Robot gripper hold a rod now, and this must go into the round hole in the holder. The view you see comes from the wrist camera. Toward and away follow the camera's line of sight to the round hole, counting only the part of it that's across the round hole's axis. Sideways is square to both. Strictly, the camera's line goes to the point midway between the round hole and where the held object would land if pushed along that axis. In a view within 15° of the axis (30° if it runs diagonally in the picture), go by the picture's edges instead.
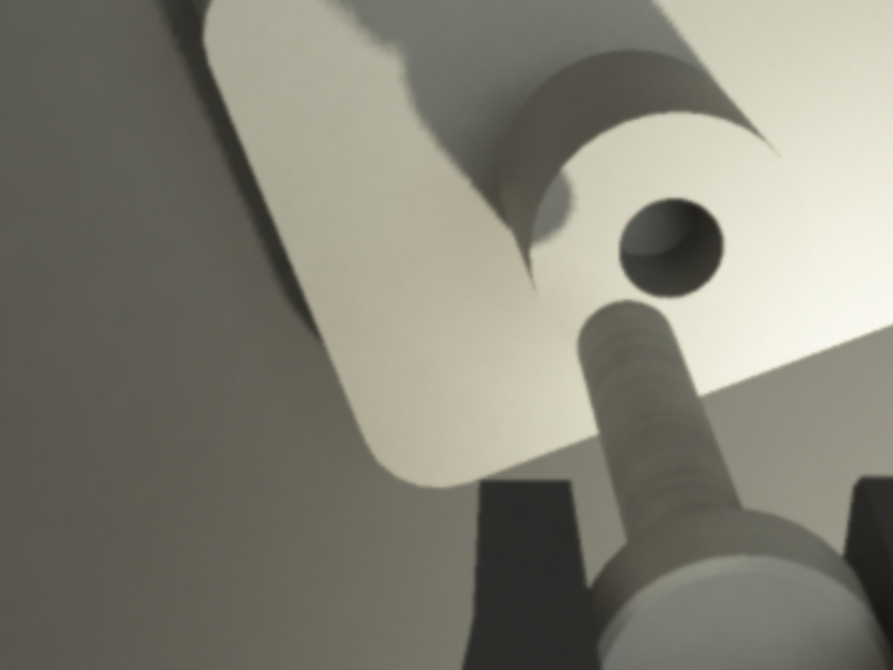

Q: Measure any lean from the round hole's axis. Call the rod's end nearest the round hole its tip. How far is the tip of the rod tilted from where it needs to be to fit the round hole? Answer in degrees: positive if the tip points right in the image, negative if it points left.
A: +3°
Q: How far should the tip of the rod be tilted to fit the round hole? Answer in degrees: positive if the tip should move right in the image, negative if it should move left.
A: -3°
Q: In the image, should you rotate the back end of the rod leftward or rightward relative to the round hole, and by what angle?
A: Rightward, 3°
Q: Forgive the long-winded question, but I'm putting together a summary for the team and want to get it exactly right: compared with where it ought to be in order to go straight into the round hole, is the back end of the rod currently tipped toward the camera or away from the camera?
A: Toward
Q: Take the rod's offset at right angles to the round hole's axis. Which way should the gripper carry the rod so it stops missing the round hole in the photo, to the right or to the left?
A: It should carry it to the right.
